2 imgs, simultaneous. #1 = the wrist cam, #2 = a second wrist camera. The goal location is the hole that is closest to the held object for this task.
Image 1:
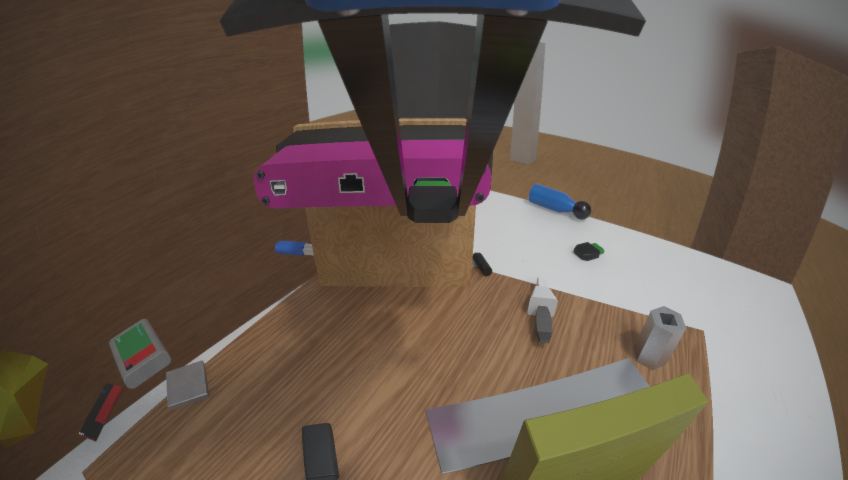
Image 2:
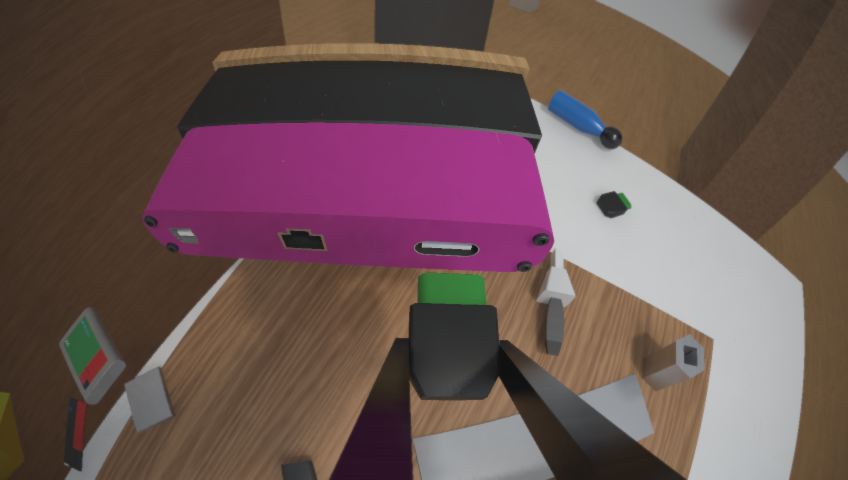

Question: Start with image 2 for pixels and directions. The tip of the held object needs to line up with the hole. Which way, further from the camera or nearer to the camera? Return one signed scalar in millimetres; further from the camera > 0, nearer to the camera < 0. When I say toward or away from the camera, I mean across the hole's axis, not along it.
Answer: 2.5
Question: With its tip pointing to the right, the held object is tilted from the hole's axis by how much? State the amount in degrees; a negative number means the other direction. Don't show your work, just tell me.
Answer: 0
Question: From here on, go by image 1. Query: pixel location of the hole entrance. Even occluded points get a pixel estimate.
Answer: [431, 183]
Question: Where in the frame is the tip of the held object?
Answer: [432, 187]
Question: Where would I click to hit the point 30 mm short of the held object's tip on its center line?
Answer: [432, 213]
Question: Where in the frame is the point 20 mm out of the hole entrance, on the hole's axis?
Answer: [431, 199]
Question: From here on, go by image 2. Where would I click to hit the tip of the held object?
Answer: [451, 278]
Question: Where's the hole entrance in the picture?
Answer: [446, 249]
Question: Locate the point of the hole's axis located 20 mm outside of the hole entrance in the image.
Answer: [447, 312]
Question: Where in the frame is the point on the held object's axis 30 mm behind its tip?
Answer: [453, 388]
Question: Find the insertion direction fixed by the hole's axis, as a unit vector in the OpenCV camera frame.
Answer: [0.00, -0.85, 0.52]
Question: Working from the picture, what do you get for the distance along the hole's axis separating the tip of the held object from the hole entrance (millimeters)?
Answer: 11.0 mm
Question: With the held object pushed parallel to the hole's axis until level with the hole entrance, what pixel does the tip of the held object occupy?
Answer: [450, 244]
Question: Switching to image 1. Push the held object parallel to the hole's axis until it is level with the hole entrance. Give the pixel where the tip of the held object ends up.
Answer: [432, 179]
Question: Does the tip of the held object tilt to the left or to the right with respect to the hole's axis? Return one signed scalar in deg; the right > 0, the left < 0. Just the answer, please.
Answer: 0
